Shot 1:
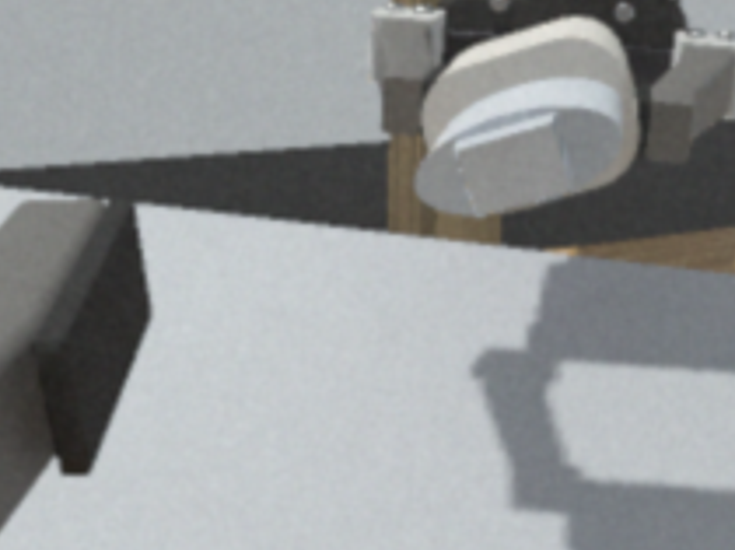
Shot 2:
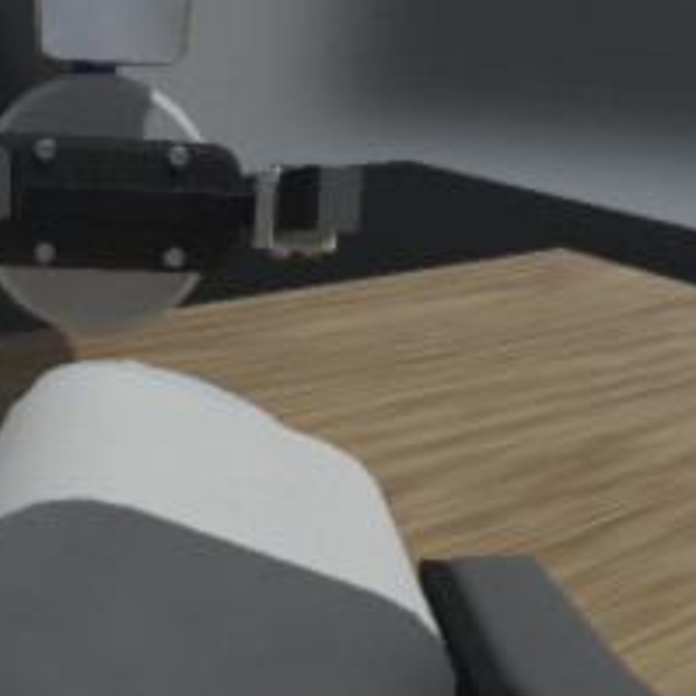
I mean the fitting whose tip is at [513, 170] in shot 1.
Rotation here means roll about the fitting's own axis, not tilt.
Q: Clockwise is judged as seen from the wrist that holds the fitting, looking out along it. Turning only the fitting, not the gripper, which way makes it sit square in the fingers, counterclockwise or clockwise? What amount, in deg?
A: Counterclockwise, 22.2 degrees
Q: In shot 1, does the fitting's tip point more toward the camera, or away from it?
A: Toward
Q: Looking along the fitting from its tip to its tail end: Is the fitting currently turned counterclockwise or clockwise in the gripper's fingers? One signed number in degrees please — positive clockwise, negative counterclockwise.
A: -22.2
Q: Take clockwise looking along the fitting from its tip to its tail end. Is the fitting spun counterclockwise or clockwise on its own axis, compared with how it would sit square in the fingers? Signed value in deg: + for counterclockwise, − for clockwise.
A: 22.2
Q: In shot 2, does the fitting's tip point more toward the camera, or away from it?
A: Away
